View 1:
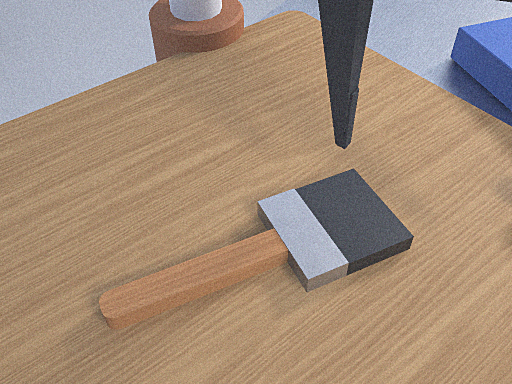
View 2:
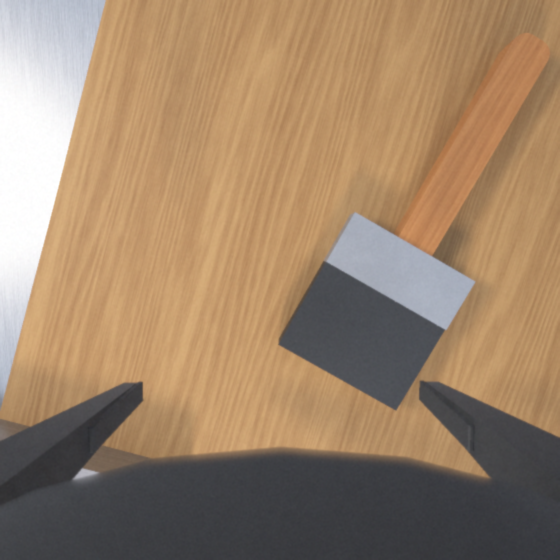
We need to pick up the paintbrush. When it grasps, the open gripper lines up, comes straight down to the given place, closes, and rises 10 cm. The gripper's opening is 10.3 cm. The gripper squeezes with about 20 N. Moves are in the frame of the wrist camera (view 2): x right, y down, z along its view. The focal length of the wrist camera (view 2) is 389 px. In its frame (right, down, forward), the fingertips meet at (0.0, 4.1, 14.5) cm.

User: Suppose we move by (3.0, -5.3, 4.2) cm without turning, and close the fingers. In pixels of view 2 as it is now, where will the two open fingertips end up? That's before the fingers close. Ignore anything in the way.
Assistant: (236, 255) and (451, 254)

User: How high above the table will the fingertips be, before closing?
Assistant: 0.5 cm

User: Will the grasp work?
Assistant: Yes.
